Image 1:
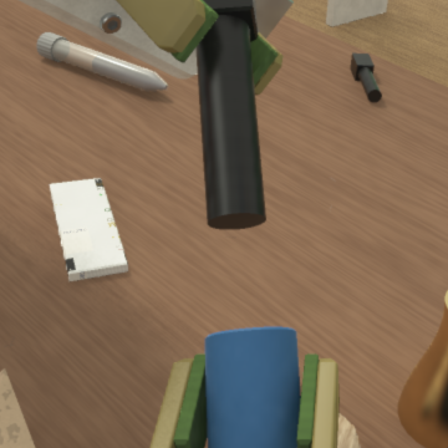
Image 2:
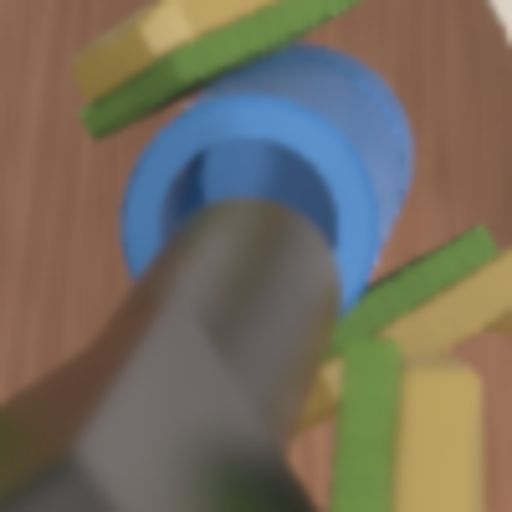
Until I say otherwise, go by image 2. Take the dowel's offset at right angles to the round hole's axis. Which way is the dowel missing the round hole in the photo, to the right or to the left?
It's missing it to the right.

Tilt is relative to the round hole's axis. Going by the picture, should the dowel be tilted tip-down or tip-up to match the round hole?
tip-down

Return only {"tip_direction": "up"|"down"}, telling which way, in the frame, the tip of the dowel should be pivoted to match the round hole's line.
{"tip_direction": "down"}

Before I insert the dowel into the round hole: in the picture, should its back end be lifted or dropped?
Lifted
